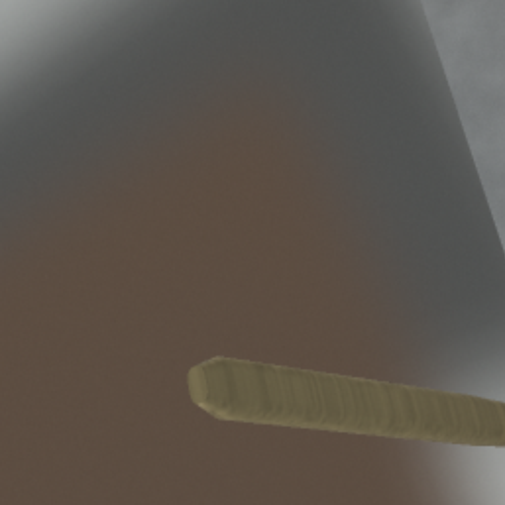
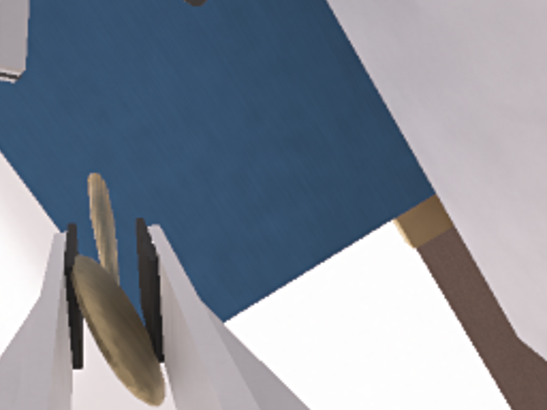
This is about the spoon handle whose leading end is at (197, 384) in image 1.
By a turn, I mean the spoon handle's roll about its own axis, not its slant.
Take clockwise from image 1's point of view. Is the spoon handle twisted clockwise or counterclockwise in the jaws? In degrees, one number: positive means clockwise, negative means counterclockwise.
31
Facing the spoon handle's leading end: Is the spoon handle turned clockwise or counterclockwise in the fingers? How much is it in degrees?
Clockwise, 31°
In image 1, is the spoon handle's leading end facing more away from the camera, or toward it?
Toward
